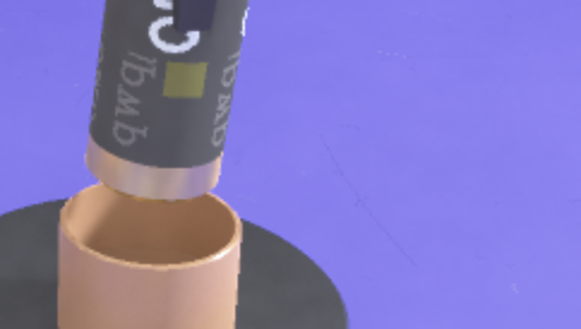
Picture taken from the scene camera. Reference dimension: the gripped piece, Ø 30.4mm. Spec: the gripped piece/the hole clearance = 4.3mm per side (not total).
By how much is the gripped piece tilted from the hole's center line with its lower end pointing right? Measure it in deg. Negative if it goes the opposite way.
-5
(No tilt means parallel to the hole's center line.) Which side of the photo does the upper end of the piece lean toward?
The right.
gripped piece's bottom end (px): (150, 174)
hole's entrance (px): (149, 220)
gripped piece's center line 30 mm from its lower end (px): (167, 56)
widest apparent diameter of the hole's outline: 171 px
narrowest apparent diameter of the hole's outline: 84 px
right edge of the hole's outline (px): (235, 225)
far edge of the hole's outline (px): (151, 179)
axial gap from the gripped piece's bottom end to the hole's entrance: 11.4 mm
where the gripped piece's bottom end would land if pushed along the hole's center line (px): (148, 217)
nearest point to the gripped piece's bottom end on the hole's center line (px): (151, 177)
